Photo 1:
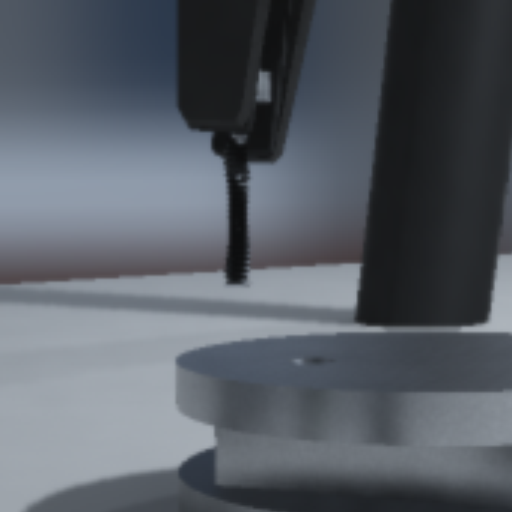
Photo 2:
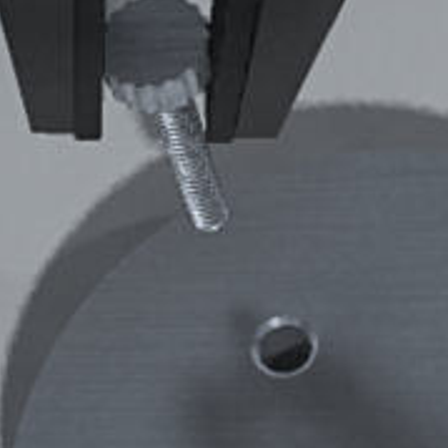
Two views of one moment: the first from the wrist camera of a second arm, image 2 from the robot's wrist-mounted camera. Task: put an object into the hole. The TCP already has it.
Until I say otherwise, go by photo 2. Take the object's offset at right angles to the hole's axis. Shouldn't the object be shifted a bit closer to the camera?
Yes

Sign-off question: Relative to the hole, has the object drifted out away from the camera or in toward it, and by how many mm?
Out away from the camera, 10.6 mm

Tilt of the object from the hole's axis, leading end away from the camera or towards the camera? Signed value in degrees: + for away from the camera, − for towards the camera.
0

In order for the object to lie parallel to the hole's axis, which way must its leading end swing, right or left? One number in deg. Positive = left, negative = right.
0

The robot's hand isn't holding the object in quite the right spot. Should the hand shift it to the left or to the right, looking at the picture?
It should shift it to the right.
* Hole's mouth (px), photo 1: (311, 360)
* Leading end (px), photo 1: (238, 285)
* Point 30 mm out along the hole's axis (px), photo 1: (314, 139)
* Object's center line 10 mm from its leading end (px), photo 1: (237, 210)
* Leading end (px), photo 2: (208, 214)
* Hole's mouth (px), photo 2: (284, 346)
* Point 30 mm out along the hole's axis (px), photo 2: (238, 184)
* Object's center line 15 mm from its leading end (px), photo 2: (179, 125)
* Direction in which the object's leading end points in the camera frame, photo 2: [0.21, 0.41, 0.89]
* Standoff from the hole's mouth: 10.9 mm
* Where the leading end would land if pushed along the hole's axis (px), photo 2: (226, 269)
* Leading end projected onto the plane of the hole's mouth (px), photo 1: (238, 363)
